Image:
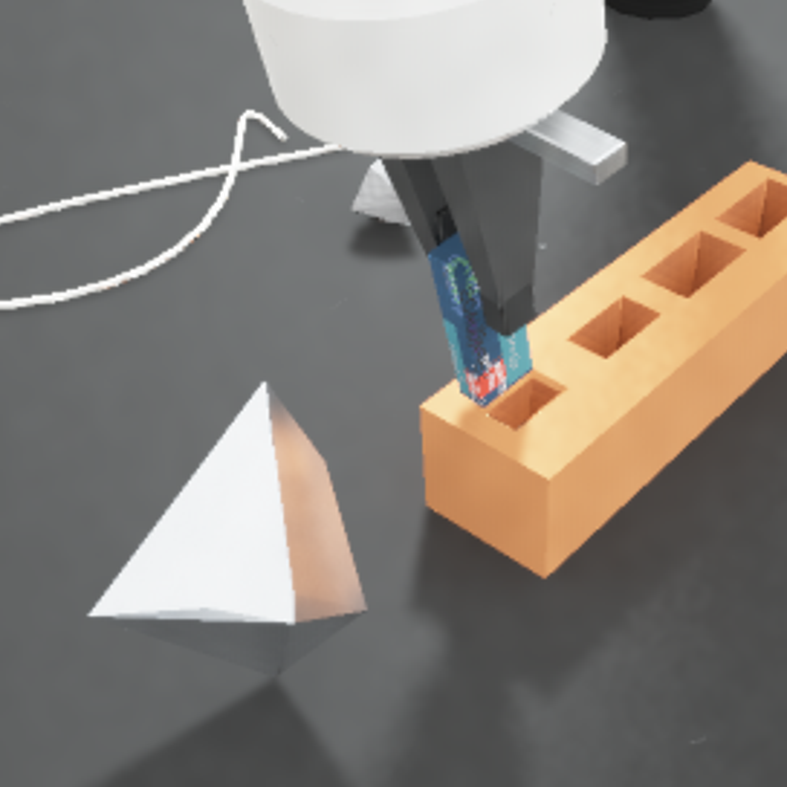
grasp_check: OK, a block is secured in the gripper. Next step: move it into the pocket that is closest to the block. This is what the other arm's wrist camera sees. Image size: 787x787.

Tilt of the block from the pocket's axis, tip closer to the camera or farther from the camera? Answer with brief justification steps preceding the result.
Tip at (497, 381)
20 mm back along its center line: (487, 330)
If it were straight, that would be at (497, 324)
The difference has a component of 4.8 px closer to the camera
At about 2.23 px/mm, that's 4.8 / 2.23 = 2.2 mm
Its back end leans asin(2.2 / 20) = 6° that way, so its tip points farther from the camera
Answer: farther
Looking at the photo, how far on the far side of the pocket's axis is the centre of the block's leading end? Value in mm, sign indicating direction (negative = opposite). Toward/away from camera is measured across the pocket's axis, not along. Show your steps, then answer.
Tip at (497, 381), pocket at (524, 398)
Gap along the axis ≈ 5.5 mm
Pushed straight in, it lands at (497, 395)
Its miss has a component of 2.6 px farther from the camera
Scale that way ≈ 2.25 px/mm
Offset = 2.6 / 2.25 = 1.2 mm
Answer: 1.2
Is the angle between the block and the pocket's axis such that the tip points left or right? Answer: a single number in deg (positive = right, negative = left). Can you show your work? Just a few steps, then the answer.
Tip at (497, 381)
20 mm back along its center line: (487, 330)
If it were straight, that would be at (497, 324)
The difference has a component of 9.9 px left
At about 3.65 px/mm, that's 9.9 / 3.65 = 2.7 mm
Its back end leans asin(2.7 / 20) = 8° that way, so its tip points right
Answer: 8
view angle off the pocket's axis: 49 degrees
